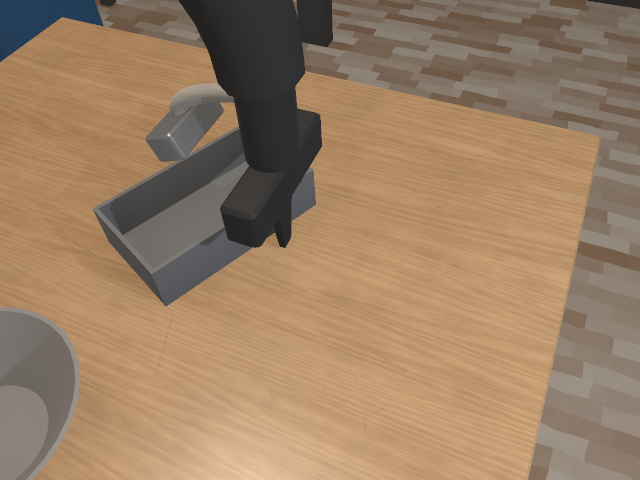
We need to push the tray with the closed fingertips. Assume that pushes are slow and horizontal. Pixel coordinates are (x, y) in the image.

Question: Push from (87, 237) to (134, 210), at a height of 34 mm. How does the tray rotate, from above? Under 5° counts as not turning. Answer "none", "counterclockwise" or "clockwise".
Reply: clockwise
